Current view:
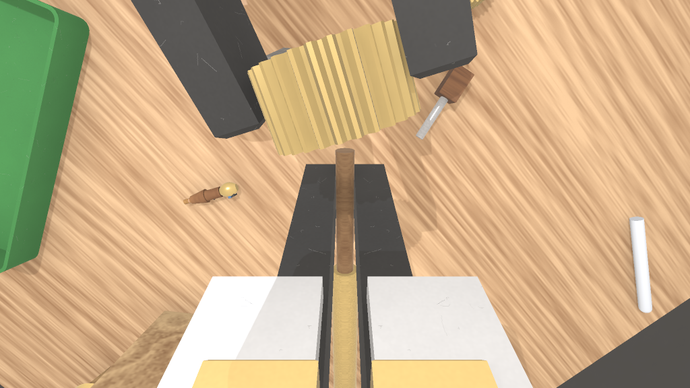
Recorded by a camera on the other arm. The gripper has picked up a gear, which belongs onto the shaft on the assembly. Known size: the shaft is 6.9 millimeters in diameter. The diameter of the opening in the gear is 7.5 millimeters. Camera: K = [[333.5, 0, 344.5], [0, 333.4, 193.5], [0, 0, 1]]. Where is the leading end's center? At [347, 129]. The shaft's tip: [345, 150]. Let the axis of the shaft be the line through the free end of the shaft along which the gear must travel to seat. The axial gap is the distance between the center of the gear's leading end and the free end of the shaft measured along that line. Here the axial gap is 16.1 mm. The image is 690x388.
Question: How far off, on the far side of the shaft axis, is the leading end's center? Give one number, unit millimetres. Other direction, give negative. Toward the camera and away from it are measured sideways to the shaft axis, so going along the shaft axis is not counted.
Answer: -42
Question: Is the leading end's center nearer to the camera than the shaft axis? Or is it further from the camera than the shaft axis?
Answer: Nearer
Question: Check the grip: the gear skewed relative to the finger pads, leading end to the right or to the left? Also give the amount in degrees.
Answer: 0 degrees
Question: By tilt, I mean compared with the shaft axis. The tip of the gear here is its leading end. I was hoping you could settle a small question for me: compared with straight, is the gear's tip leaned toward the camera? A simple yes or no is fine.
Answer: Yes
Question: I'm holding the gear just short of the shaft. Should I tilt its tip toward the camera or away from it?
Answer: Away from the camera.
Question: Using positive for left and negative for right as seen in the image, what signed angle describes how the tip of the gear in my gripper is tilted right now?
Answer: -17°
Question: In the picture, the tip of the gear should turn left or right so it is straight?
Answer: left
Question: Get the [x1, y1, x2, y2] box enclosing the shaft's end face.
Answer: [335, 148, 354, 153]
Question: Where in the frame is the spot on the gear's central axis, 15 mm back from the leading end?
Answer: [326, 61]
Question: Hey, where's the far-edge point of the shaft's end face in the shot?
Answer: [345, 148]
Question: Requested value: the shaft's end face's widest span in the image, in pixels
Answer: 19 px
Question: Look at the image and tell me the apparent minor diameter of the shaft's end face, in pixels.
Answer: 5 px
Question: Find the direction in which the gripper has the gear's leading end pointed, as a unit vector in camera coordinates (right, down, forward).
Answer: [0.30, 0.91, 0.30]
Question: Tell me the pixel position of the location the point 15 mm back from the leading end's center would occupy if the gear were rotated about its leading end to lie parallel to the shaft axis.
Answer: [348, 57]
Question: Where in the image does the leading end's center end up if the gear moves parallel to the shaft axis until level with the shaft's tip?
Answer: [347, 196]
